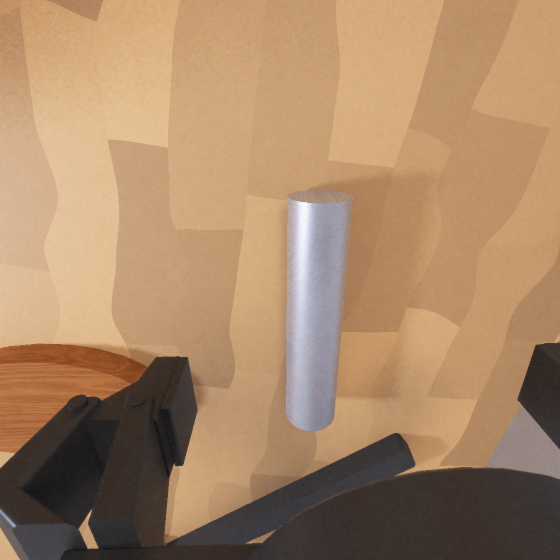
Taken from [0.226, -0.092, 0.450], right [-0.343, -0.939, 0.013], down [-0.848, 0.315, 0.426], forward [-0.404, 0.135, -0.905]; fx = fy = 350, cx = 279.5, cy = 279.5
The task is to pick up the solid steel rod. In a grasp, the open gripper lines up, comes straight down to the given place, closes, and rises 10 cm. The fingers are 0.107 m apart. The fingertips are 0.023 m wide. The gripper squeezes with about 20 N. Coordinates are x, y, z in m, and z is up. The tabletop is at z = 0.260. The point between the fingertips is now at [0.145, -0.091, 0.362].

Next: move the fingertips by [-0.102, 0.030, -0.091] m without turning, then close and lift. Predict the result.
It swings in the fingers, since they grip too far from its center of mass.
